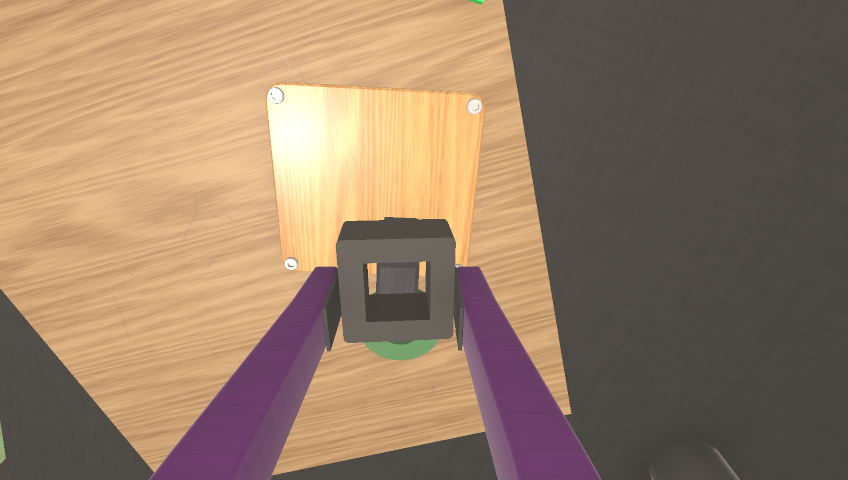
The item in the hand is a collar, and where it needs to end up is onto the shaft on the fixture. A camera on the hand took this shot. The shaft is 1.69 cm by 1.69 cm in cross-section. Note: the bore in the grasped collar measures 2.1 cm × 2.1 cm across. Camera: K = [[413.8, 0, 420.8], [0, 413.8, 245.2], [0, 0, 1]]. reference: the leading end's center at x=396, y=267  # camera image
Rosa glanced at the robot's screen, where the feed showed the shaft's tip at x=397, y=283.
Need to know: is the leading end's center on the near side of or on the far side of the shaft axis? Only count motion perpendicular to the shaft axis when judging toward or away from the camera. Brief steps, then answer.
Leading end at x=396, y=267, shaft at x=397, y=283
Gap along the axis ≈ 10.2 mm
Pushed straight on, it lands at x=397, y=255
Its miss has a component of 28.4 px to the near side
Scale that way ≈ 2.25 px/mm
Offset = 28.4 / 2.25 = 12.6 mm
Answer: near side
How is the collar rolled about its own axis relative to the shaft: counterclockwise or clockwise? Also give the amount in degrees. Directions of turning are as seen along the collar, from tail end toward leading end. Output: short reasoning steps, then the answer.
Across its leading end, its midline runs from x=345, y=269 to x=447, y=266
Matched to the shaft, that would run from x=345, y=266 to x=446, y=268
So it's rolled about 3° counterclockwise
Answer: counterclockwise, 3 degrees
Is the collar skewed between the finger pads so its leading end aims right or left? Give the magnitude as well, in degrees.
left, 4 degrees
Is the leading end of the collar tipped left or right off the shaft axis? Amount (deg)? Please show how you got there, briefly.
Leading end at x=396, y=267
10 mm back along its center line: x=397, y=279
If it were straight, that would be at x=395, y=281
The difference has a component of 1.4 px right
At about 2.95 px/mm, that's 1.4 / 2.95 = 0.5 mm
Its tail end leans asin(0.5 / 10) = 3° that way, so its leading end points left
Answer: left, 3 degrees
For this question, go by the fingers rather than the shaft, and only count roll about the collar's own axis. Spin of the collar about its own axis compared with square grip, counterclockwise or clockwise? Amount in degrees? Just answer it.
0 degrees
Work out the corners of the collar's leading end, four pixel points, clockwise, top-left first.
x=342, y=220, x=448, y=218, x=446, y=309, x=349, y=313
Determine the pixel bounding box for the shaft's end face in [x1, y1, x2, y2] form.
[379, 267, 415, 299]
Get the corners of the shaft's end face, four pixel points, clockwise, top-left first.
x=379, y=267, x=415, y=268, x=414, y=299, x=379, y=297
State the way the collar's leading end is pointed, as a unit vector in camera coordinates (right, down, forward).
[-0.07, -0.37, 0.93]
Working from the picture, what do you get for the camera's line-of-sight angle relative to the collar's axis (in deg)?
25 degrees
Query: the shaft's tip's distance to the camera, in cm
16.5 cm
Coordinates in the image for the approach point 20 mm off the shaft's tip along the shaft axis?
x=395, y=312
